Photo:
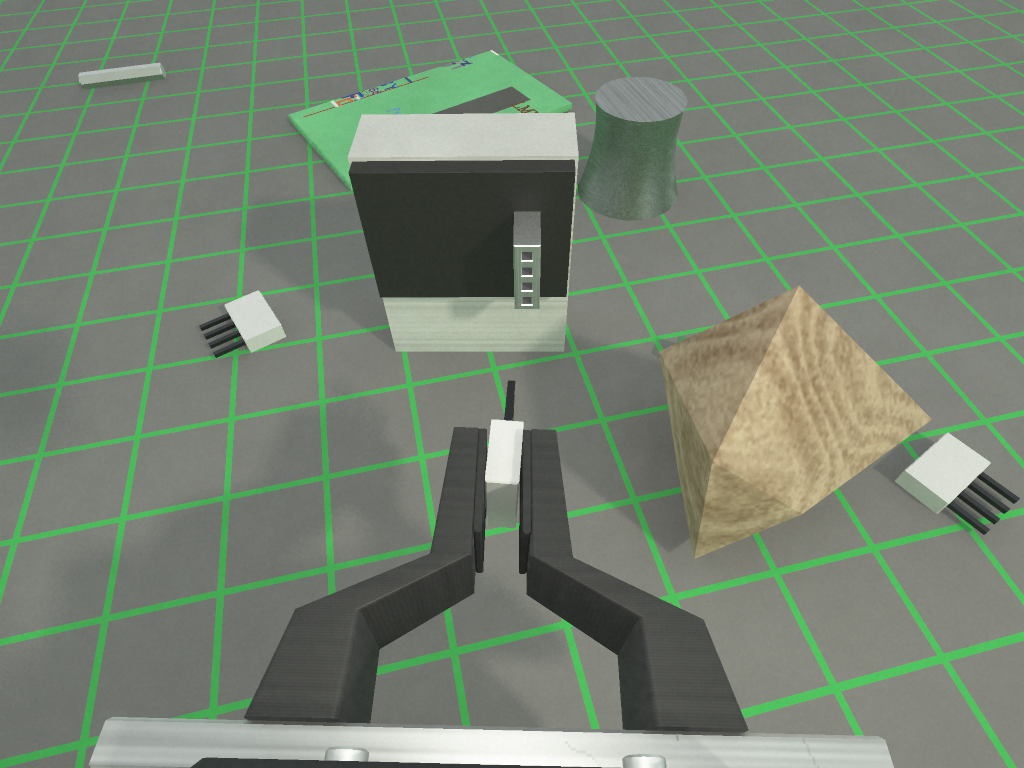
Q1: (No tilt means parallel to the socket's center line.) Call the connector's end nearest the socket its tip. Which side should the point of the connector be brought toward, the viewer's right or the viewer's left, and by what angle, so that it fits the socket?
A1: The viewer's left, 3°
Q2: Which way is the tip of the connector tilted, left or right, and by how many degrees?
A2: Right, 3 degrees
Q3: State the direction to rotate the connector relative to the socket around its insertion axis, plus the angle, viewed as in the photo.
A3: counterclockwise, 2°
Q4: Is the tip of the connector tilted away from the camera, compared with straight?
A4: No
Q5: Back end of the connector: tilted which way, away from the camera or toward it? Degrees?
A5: Away from the camera, 4°
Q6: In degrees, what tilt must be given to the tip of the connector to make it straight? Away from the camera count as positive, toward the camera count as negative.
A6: +4°
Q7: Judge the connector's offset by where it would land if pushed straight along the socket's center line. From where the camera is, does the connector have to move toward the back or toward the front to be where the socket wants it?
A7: back
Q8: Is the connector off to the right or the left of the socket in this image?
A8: The left
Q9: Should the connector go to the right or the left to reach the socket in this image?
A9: The right
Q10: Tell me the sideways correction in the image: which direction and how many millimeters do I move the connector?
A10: Right, 3.4 mm
